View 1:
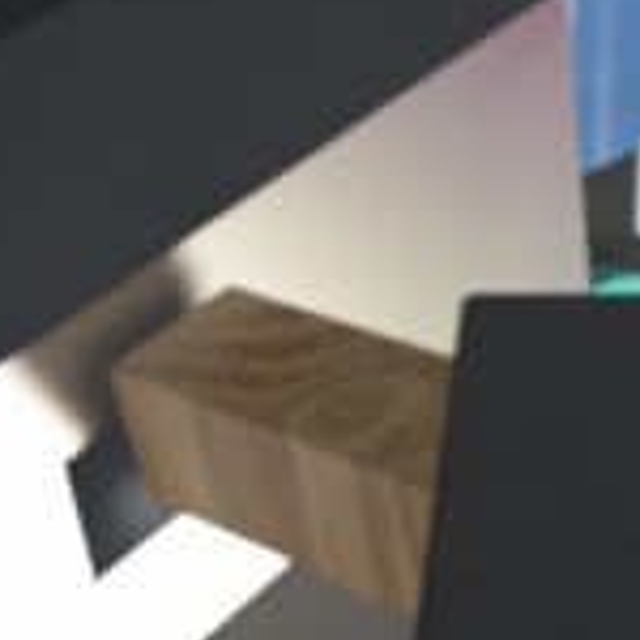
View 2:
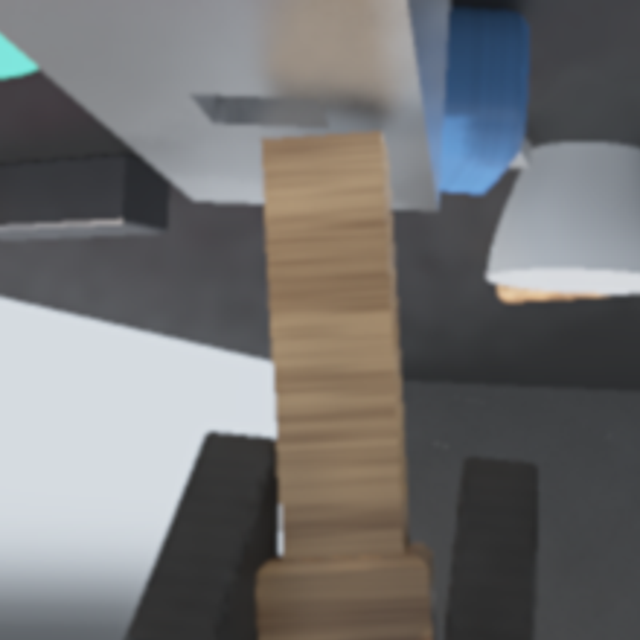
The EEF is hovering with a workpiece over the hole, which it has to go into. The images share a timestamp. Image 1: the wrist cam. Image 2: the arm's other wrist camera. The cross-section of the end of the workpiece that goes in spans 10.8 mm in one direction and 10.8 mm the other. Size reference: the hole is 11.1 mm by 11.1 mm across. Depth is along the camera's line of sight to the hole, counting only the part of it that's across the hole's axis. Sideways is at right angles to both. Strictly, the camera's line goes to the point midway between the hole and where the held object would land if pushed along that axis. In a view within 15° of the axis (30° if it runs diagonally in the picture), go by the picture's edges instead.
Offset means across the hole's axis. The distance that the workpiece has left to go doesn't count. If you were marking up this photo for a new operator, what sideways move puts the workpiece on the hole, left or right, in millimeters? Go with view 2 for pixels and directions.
Left, 6 mm

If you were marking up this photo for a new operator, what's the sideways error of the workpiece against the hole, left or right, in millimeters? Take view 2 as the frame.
Right, 6 mm

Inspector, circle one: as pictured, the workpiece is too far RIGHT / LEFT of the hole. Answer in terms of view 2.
Right

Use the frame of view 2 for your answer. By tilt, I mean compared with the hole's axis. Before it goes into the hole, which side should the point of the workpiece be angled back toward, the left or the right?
It should be angled back toward the right.

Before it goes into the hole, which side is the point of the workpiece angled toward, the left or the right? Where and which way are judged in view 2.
It's angled toward the left.

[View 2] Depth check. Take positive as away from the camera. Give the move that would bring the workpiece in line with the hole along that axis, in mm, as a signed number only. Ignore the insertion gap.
-3

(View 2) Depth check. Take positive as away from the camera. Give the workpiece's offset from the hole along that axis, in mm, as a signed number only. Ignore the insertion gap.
+3
